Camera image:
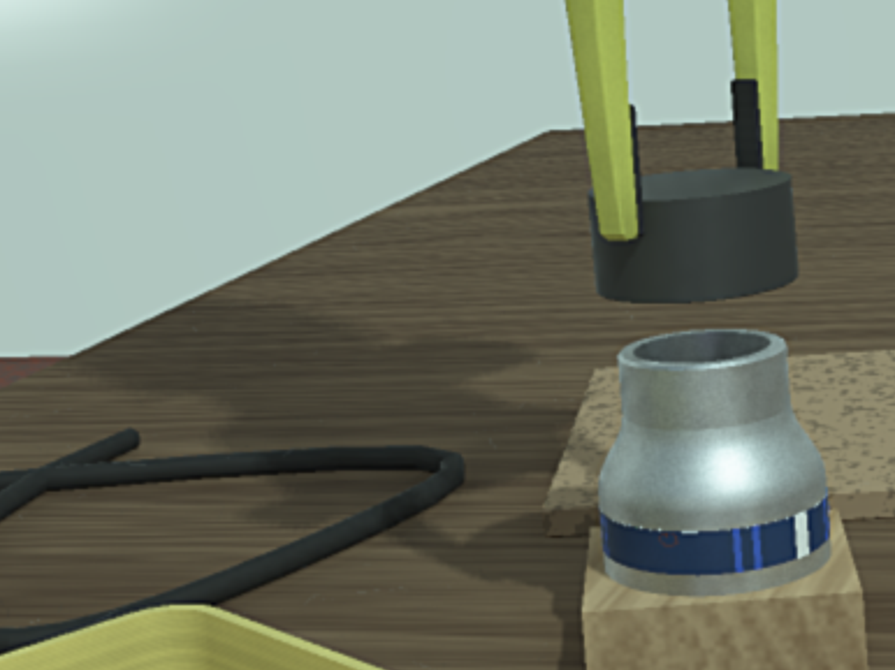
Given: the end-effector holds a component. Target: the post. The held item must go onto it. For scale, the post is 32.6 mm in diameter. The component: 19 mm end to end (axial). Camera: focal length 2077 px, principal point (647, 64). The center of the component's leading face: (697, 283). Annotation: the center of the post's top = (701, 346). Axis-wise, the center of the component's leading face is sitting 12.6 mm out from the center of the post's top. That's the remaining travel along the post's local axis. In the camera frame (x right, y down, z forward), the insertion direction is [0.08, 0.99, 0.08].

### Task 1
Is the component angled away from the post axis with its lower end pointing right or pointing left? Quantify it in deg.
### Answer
0 degrees
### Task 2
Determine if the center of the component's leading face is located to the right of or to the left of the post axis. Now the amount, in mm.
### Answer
0.1 mm right
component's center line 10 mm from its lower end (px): (693, 231)
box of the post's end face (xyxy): [621, 329, 782, 366]
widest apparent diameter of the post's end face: 161 px
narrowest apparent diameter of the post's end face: 35 px
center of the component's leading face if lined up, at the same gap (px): (696, 282)
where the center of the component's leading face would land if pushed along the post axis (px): (702, 347)
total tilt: 0 degrees
